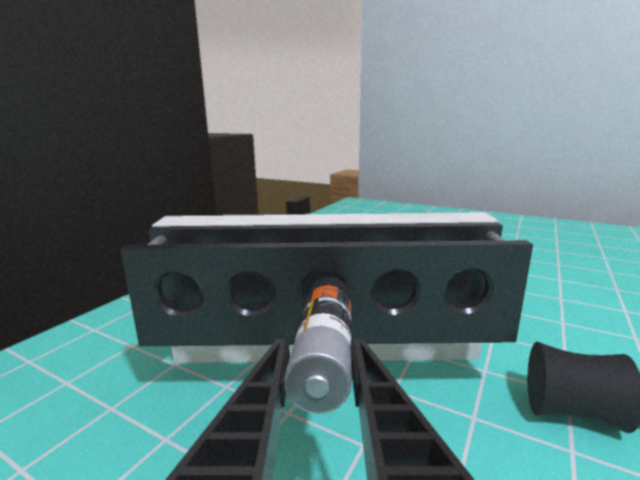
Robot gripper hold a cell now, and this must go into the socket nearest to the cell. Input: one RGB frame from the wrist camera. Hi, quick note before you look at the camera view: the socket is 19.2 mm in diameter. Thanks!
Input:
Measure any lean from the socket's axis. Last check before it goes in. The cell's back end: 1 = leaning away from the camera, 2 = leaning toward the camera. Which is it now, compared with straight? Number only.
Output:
2
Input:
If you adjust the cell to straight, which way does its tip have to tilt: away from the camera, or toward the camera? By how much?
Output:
Toward the camera, 5.9 degrees
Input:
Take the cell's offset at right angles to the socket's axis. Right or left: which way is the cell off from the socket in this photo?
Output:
It's off to the right.
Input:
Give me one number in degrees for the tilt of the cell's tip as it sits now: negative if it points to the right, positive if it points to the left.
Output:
-4.2°
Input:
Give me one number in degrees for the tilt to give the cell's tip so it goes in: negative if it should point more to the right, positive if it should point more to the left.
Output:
+4.2°
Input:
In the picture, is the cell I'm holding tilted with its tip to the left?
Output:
No
